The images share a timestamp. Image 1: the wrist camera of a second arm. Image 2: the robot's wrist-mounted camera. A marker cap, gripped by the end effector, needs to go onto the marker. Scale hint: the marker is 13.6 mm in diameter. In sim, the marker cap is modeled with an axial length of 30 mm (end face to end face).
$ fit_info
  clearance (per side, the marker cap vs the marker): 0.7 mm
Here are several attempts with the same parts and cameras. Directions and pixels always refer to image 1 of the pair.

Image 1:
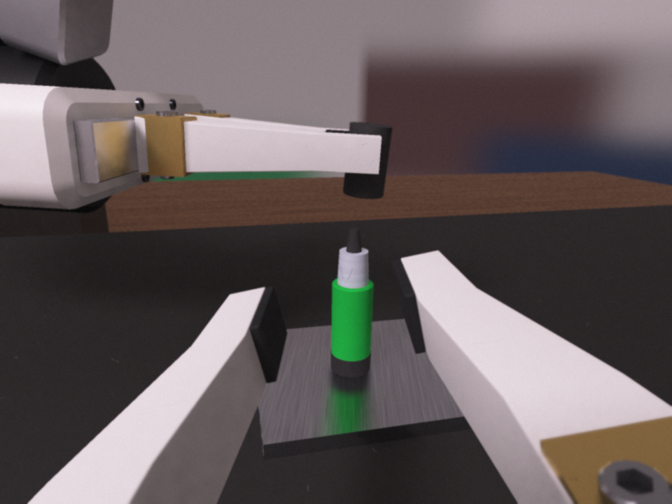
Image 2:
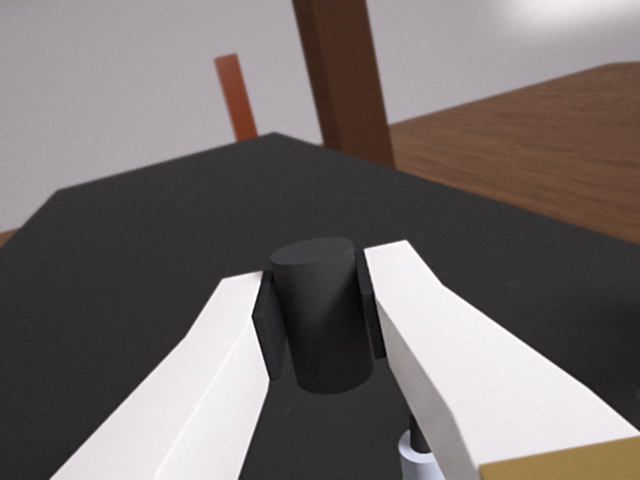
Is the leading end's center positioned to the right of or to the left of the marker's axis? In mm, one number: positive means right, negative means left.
3
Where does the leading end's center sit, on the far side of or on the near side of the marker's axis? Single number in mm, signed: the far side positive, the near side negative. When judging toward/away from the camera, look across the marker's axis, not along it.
17
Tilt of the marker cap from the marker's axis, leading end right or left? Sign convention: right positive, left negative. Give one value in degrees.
-5
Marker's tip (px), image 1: [354, 229]
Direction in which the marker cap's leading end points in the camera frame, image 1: [-0.10, 0.93, 0.35]

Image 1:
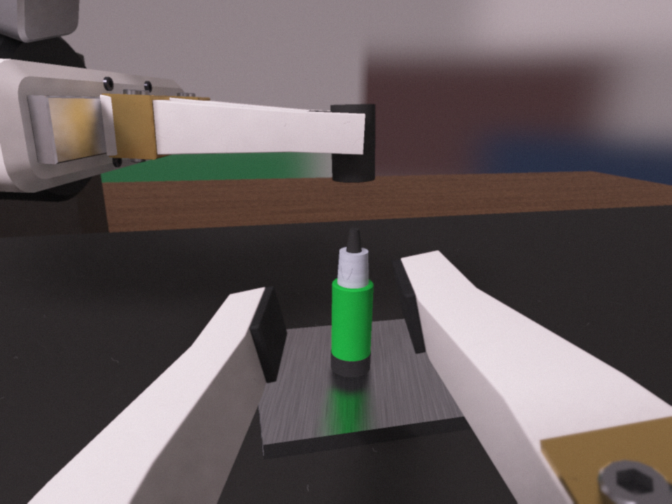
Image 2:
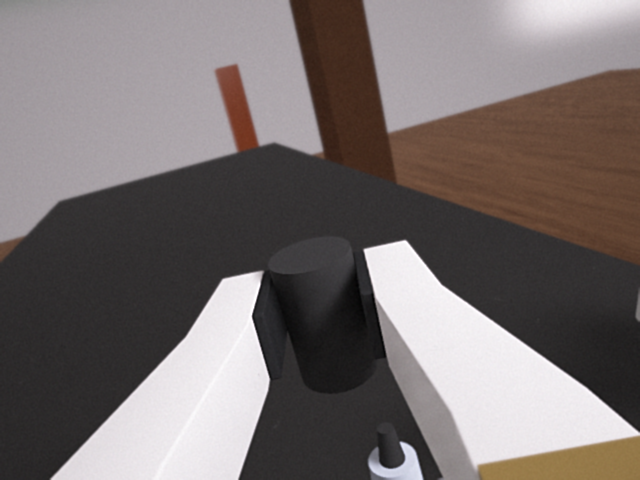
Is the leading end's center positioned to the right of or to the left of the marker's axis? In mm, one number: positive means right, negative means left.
-1
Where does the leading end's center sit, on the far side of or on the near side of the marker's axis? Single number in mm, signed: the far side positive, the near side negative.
7
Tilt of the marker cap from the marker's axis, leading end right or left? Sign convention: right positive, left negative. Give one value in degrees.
2
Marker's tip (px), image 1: [354, 229]
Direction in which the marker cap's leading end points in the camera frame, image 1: [0.02, 0.95, 0.30]

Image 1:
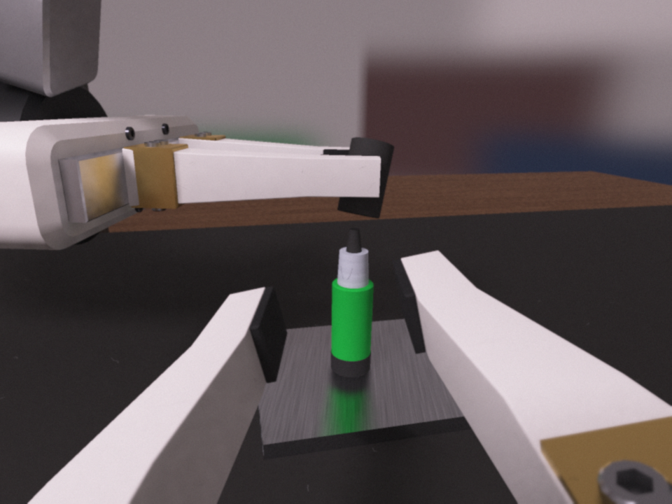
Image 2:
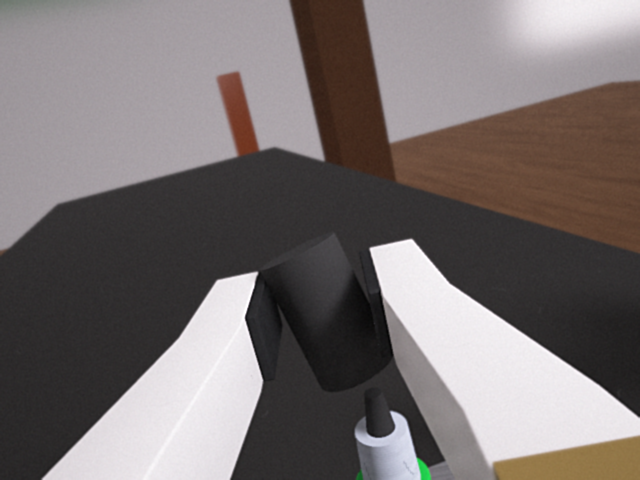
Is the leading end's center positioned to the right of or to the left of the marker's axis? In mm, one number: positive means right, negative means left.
1
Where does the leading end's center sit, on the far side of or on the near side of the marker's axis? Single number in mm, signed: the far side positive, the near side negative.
2
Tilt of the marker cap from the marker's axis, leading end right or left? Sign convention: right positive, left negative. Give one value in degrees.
-10
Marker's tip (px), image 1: [354, 229]
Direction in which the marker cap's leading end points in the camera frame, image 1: [-0.20, 0.98, 0.07]

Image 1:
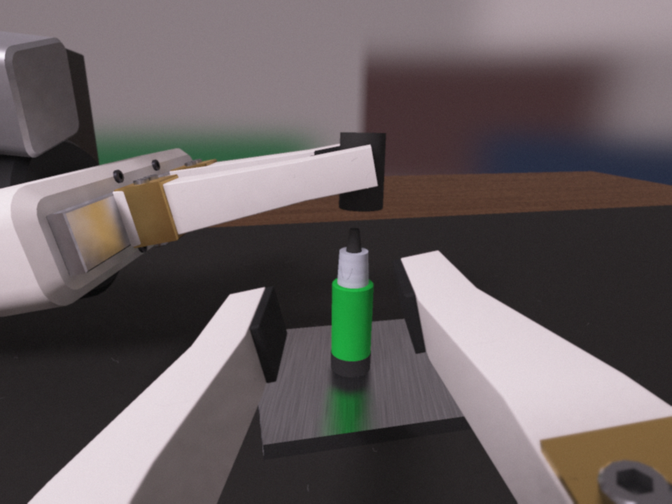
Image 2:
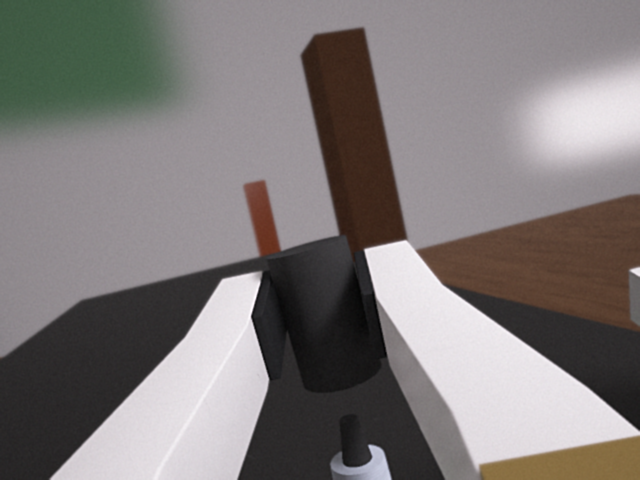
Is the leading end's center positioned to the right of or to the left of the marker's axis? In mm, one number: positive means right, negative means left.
2
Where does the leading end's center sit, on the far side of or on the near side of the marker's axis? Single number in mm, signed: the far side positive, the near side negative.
-1
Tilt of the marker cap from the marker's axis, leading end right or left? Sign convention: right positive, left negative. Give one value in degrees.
0
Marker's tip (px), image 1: [354, 229]
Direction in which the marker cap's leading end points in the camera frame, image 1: [-0.02, 0.97, 0.26]

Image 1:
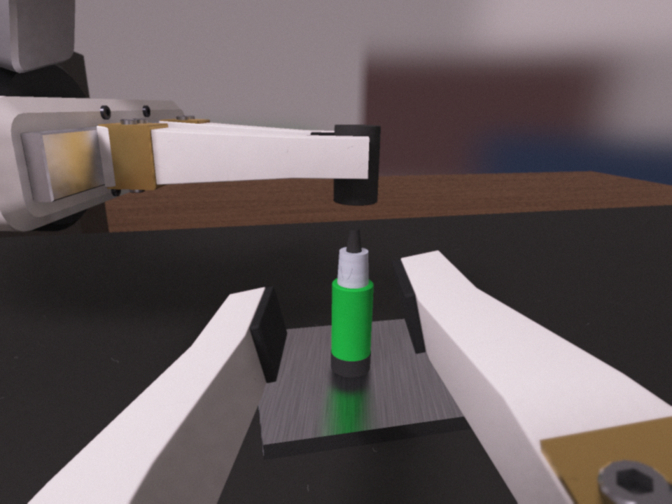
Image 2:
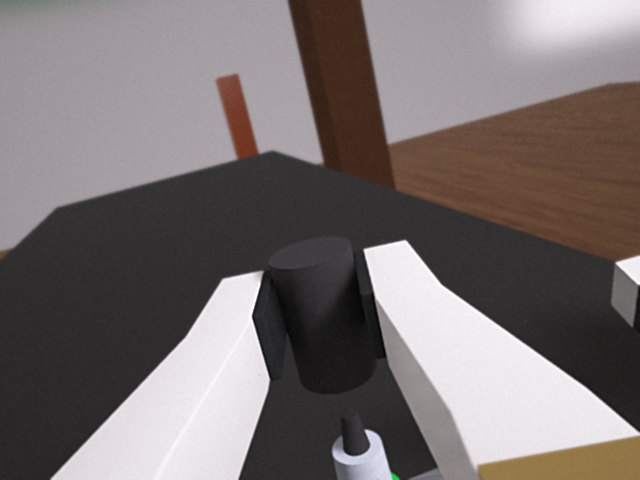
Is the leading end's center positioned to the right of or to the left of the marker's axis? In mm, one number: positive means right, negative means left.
0
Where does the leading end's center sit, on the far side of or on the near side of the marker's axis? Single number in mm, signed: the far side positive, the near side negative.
0
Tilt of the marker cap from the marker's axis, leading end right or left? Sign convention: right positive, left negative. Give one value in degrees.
0
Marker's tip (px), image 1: [354, 229]
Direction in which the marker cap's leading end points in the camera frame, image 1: [-0.02, 0.95, 0.31]

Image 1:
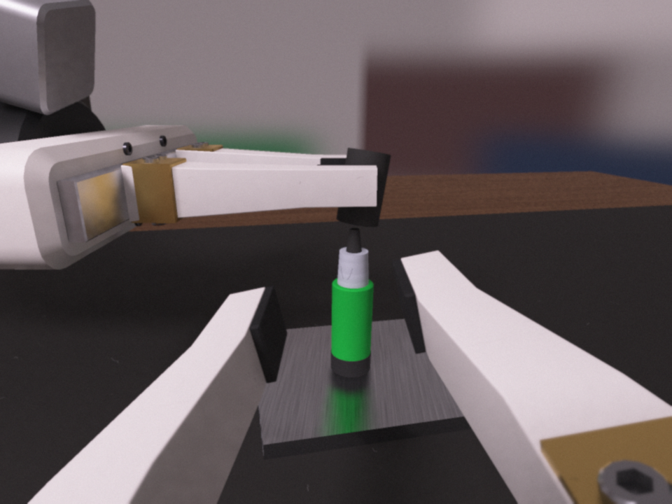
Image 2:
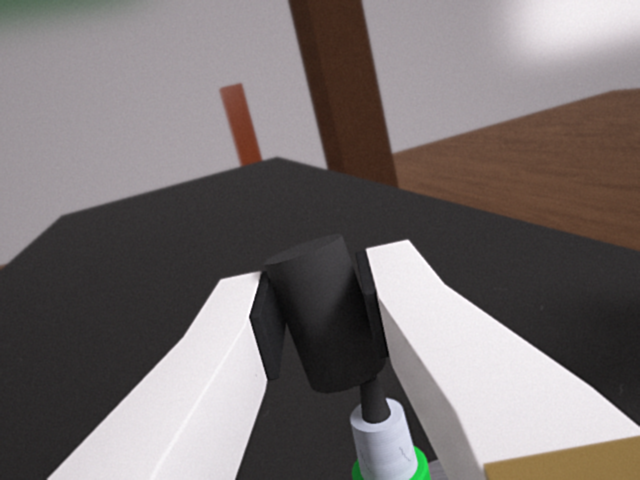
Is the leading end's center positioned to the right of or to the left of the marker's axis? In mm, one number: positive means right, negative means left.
1
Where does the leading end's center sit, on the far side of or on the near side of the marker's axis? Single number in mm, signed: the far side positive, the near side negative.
4
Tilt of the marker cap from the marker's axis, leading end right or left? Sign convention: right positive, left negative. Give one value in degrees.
-8
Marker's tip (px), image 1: [354, 229]
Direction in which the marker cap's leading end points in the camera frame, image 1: [-0.16, 0.97, 0.20]
